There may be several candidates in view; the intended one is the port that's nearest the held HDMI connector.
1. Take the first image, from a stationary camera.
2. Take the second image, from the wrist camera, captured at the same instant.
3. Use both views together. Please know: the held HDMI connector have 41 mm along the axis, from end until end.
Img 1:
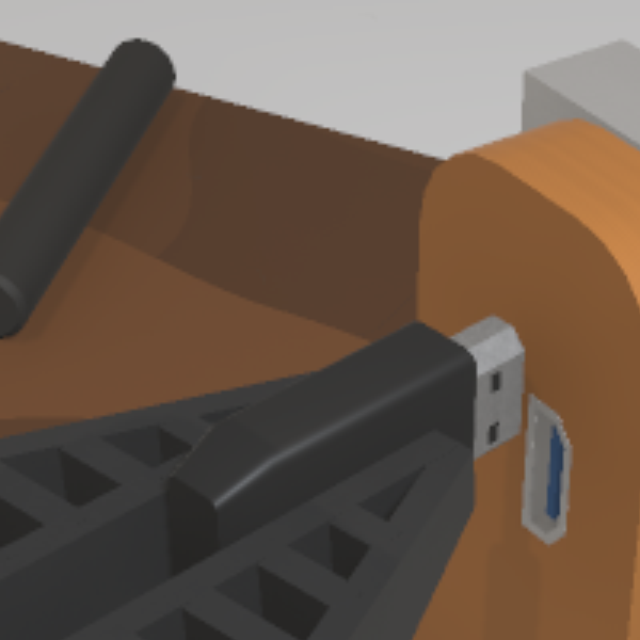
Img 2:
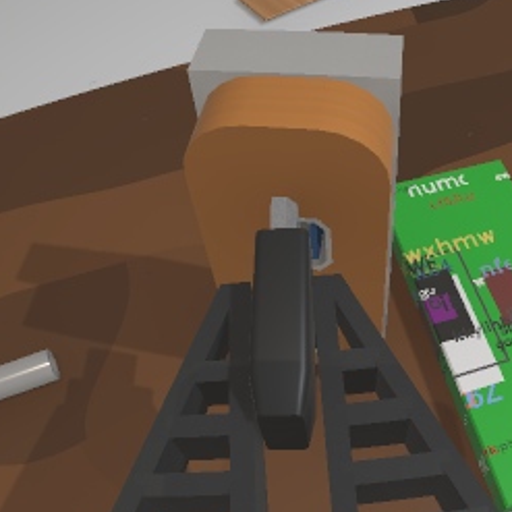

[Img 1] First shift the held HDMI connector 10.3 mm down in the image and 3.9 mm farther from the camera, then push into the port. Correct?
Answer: Not yet. Swing the held HDMI connector's back end 6 deg up in the image and 6 deg farther from the camera, pivoting on its tip. Then make that move, and slide it straight in.
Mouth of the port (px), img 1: (546, 476)
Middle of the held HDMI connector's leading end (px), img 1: (508, 382)
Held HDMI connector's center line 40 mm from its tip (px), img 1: (204, 548)
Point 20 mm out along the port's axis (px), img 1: (388, 542)
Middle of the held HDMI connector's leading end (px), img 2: (287, 220)
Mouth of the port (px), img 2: (313, 245)
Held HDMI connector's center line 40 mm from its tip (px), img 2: (284, 427)
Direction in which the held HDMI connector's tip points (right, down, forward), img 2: [-0.01, -0.73, 0.69]
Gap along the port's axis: 2.6 mm
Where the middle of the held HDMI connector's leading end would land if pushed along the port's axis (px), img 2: (289, 210)
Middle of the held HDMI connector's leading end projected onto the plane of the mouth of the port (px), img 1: (528, 374)
